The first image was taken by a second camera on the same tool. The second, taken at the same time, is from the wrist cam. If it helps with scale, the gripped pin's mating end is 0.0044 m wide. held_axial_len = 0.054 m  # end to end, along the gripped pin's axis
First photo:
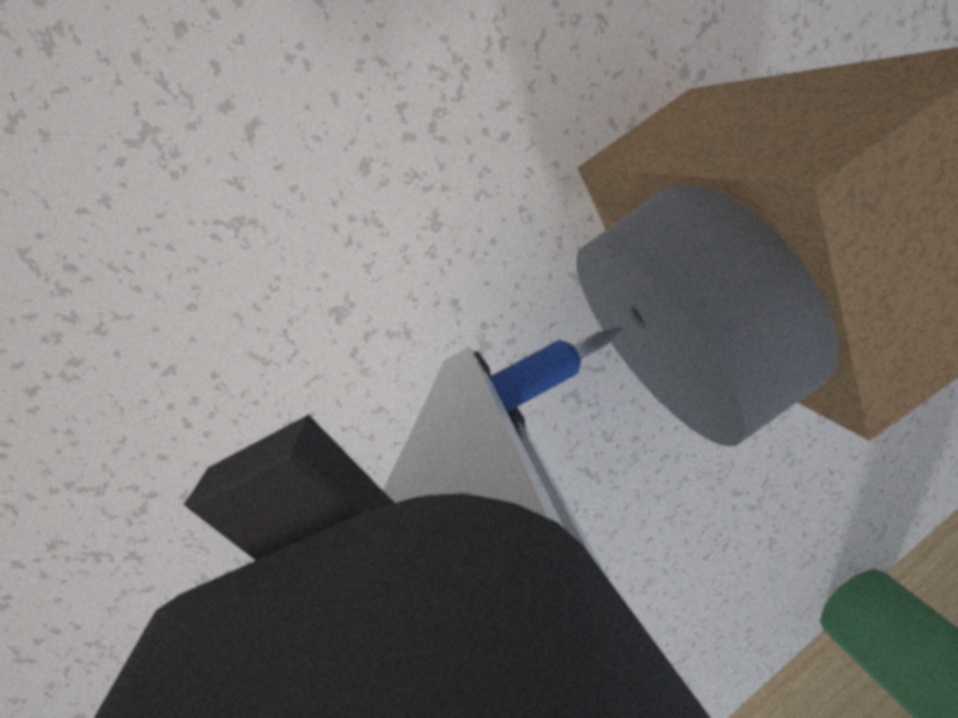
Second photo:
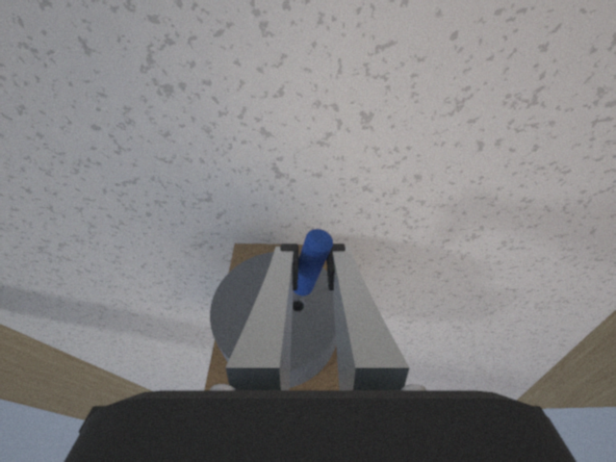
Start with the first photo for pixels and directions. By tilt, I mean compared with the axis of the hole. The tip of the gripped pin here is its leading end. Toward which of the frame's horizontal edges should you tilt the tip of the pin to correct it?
Toward the top edge
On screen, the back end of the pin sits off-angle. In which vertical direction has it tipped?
Up
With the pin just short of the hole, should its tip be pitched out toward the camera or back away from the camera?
Out toward the camera
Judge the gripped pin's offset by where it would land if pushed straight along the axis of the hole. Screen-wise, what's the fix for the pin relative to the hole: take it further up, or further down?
Take it further up on the screen.
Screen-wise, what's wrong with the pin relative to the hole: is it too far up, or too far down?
It's too far down on the screen.
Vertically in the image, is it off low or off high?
Low
